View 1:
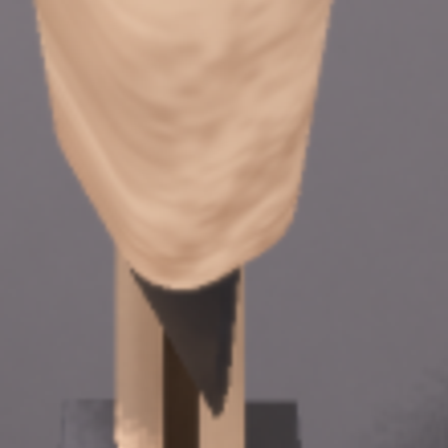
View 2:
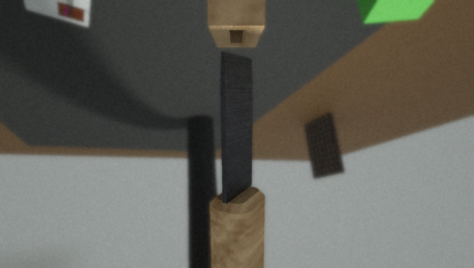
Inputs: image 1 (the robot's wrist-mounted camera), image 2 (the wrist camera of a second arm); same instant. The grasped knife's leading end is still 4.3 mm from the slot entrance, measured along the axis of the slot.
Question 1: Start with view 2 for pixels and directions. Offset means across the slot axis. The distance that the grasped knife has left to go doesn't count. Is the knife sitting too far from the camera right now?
Yes

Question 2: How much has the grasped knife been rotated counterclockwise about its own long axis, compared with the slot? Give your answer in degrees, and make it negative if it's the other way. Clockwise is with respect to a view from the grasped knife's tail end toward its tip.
30

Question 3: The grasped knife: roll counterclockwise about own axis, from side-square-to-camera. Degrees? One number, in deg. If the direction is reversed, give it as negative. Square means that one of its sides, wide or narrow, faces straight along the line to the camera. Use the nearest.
30
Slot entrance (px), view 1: [180, 365]
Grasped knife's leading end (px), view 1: [176, 344]
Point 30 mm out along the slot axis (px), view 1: [181, 252]
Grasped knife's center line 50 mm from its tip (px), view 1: [176, 106]
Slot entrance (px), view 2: [236, 38]
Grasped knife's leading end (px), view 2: [237, 55]
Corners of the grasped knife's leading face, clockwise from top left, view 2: [221, 51], [223, 51], [251, 58], [249, 58]
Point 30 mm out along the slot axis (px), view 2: [236, 147]
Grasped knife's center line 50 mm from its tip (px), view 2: [238, 222]
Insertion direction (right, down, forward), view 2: [0.00, -0.99, -0.17]
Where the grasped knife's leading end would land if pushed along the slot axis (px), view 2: [237, 39]
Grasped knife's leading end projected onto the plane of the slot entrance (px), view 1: [176, 358]
